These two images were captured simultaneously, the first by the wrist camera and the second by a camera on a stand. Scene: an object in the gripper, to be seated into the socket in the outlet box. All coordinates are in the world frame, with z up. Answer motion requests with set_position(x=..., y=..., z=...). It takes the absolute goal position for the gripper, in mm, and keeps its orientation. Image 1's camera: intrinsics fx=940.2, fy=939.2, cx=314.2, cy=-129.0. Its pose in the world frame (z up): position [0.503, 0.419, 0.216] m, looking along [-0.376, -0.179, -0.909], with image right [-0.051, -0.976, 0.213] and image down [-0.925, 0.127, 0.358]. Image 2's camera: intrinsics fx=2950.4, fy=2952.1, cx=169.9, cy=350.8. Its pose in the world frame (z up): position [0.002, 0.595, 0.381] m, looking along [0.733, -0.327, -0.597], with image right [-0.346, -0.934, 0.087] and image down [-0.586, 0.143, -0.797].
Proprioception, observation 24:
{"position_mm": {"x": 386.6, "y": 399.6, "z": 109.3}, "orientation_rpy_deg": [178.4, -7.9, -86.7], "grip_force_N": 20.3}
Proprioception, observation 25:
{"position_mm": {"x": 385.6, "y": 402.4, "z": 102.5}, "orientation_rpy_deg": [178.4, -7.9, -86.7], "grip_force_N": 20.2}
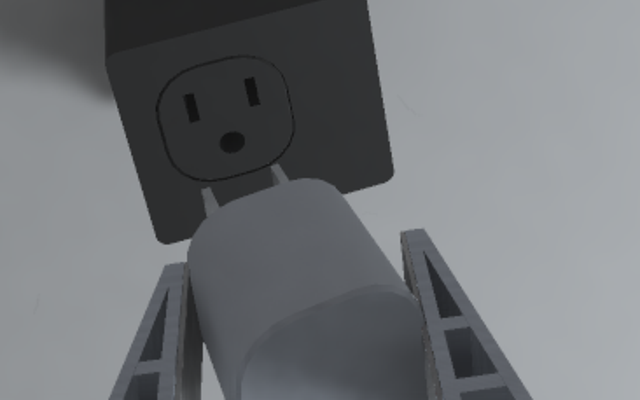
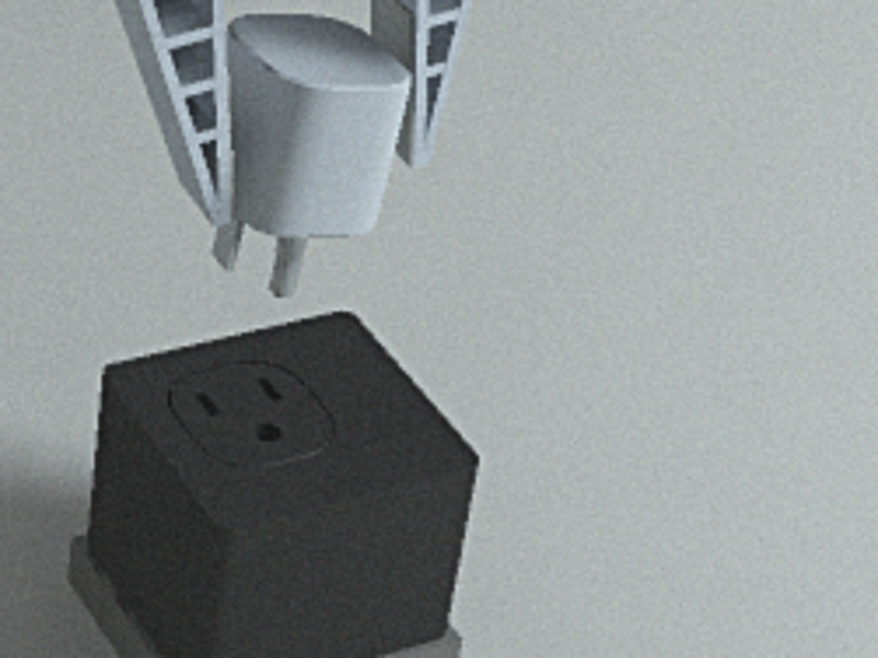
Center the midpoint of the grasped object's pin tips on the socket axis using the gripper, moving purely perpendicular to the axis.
set_position(x=384.6, y=402.3, z=102.5)
